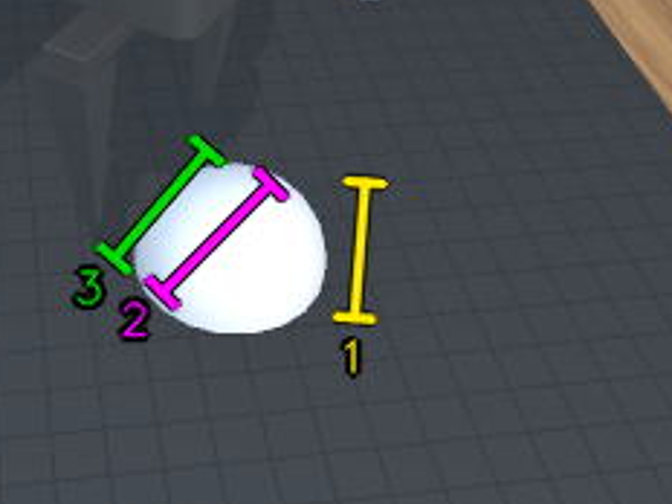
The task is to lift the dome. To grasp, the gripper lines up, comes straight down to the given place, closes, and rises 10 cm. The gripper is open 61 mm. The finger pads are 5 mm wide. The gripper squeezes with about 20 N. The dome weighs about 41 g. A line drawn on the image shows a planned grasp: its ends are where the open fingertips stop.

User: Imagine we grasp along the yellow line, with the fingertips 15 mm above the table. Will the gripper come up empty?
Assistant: Yes
